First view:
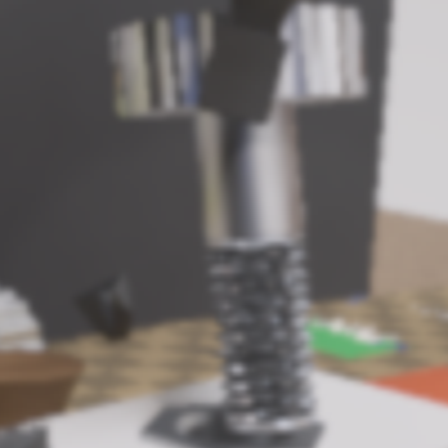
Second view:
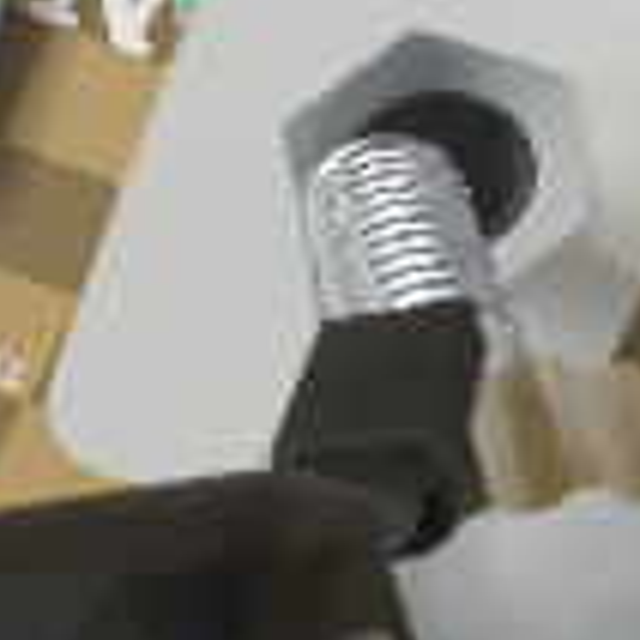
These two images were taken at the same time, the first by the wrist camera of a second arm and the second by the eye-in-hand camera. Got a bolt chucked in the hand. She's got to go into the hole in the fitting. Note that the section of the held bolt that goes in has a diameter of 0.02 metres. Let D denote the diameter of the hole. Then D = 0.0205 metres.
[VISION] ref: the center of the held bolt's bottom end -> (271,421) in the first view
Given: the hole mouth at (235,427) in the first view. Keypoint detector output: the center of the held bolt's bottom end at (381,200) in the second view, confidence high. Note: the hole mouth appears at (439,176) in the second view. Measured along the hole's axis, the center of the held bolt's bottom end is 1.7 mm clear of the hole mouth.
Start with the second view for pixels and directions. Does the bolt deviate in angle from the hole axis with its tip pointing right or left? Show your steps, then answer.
Tip at (381,200)
50 mm back along its center line: (460,478)
If it were straight, that would be at (366,477)
The difference has a component of 95.1 px right
At about 10.95 px/mm, that's 95.1 / 10.95 = 8.7 mm
Its back end leans asin(8.7 / 50) = 10° that way, so its tip points left
Final answer: Left
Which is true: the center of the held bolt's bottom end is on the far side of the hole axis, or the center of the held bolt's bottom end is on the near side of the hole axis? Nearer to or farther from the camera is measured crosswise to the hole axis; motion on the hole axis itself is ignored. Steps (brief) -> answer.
The second view: tip at (381,200), hole at (439,176)
The first view: tip at (271,421), hole at (235,427)
Let g be the gap along the axis, d the offset away from the second view's camera, and s the offset to the right in the second view
s ≈ -6.9 mm
In the second view it looks 2.5 mm out along the axis: 0.49 g + 0.87 d + 0.03 s = 2.5
In the first view it looks 1.6 mm out along the axis: 0.96 g + 0.27 d + 0.1 s = 1.6
Solving: g = 1.8 mm, d = 2.1 mm
Final answer: Far side
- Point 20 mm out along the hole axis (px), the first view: (241,330)
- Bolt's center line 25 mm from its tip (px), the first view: (260,298)
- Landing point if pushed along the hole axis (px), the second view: (382,193)
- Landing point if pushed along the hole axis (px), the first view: (271,429)
